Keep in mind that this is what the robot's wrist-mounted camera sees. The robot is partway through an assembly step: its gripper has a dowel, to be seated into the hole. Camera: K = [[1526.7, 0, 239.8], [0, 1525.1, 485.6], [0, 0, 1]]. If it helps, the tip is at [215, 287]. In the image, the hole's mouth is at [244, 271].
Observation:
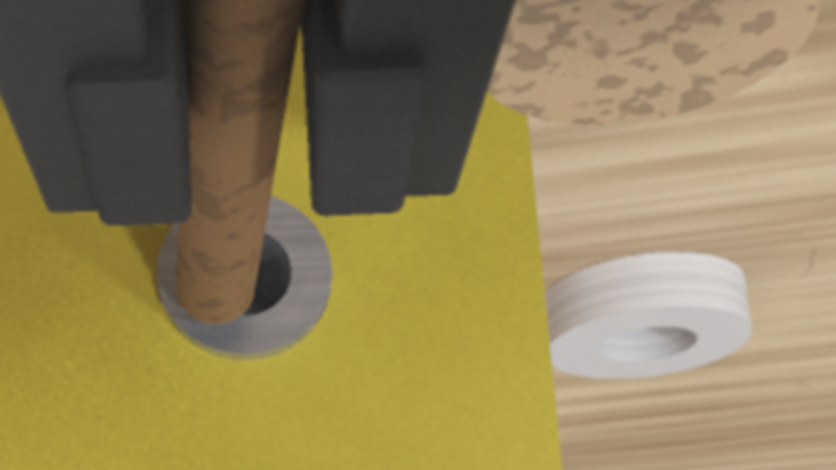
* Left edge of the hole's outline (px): [197, 271]
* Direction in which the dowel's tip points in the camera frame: [-0.05, 0.23, 0.97]
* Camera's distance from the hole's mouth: 16.2 cm
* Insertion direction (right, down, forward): [-0.01, 0.27, 0.96]
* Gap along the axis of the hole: 4.9 mm
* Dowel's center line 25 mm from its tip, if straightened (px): [213, 171]
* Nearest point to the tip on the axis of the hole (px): [245, 252]
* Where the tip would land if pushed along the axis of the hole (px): [215, 305]
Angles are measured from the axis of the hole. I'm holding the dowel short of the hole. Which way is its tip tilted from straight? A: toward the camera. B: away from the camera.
B
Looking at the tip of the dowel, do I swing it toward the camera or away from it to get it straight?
Toward
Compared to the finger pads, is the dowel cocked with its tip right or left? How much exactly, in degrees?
4° left
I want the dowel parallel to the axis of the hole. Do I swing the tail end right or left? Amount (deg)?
3° left
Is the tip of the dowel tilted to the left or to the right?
The tip is tilted to the left.
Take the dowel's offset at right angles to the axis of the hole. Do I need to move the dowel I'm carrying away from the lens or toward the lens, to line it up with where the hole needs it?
I need to move it away from the lens.
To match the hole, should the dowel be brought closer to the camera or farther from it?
Farther
